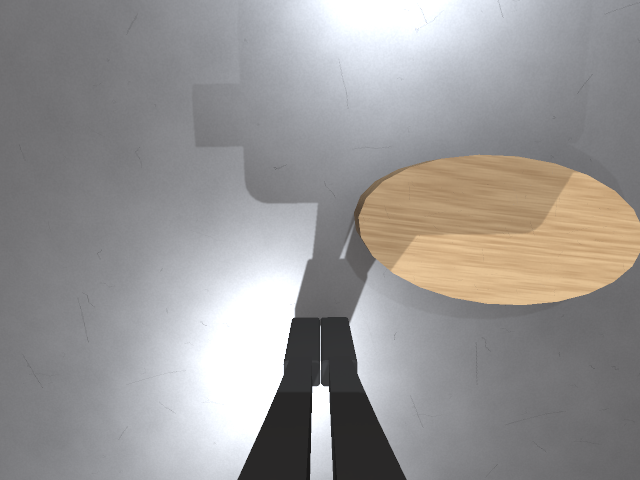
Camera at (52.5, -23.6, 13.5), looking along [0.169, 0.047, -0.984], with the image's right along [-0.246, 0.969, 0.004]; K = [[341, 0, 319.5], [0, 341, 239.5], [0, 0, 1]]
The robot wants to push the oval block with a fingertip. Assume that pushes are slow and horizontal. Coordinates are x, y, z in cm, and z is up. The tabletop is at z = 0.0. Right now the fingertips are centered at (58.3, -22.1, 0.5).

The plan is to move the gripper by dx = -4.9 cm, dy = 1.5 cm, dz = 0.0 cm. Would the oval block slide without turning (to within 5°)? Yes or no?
No
